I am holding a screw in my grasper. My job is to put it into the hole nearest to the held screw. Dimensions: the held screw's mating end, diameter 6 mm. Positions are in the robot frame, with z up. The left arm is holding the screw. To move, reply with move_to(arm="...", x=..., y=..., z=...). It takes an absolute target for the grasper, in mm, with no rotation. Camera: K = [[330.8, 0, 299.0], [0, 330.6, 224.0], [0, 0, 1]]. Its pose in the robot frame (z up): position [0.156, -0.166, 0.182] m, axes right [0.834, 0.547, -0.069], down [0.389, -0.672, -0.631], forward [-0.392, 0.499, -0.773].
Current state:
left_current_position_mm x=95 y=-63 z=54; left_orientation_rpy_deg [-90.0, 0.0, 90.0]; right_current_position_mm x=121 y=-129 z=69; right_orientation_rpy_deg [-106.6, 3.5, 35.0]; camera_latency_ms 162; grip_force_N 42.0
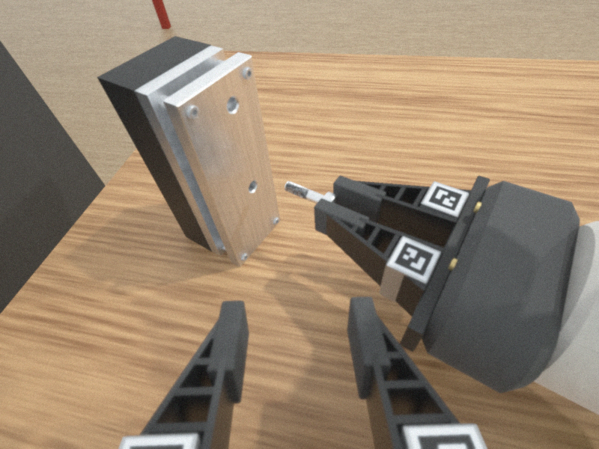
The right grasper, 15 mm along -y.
move_to(arm="right", x=121, y=-144, z=69)

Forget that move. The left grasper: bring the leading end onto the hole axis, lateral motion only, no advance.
move_to(arm="left", x=95, y=-70, z=50)

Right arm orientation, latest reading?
[-106.6, 3.5, 35.0]
